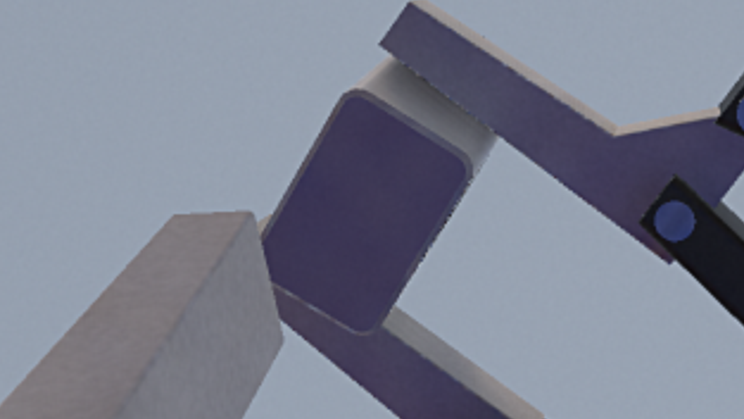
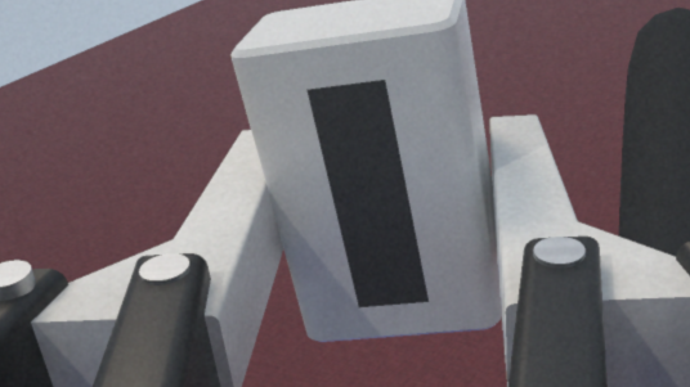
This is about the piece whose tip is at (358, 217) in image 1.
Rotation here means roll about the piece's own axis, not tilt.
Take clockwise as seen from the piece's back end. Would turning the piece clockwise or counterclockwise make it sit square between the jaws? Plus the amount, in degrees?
Counterclockwise, 5°
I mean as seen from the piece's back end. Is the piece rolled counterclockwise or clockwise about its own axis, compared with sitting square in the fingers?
Clockwise
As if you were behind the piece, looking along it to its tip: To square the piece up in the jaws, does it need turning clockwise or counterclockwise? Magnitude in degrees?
Counterclockwise, 5°
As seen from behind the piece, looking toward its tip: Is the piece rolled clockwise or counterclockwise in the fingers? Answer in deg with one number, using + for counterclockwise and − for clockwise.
-5
